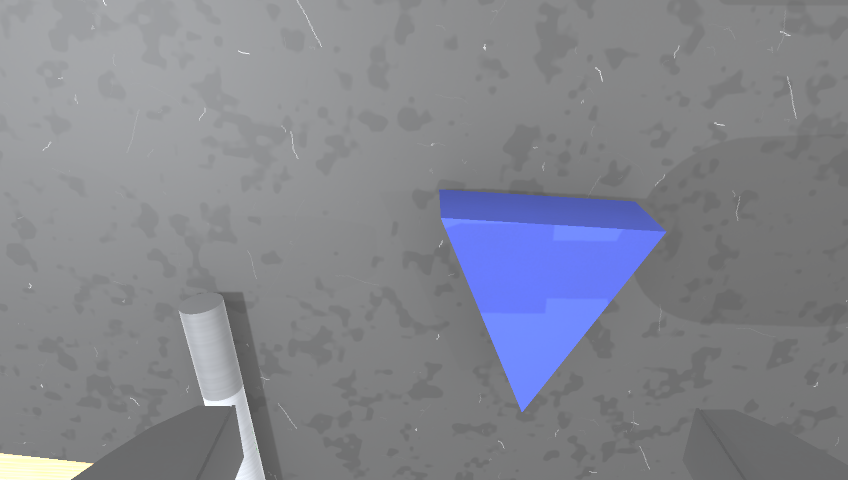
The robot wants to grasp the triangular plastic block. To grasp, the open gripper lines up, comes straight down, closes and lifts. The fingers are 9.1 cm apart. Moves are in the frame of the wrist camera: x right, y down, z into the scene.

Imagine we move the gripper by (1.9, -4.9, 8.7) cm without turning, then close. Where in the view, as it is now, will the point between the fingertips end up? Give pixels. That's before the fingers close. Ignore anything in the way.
(497, 212)

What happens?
A finger hits the triangular plastic block on the way in.

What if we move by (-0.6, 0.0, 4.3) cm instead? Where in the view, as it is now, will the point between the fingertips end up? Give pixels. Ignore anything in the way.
(431, 378)

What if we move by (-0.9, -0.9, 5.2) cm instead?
(421, 341)
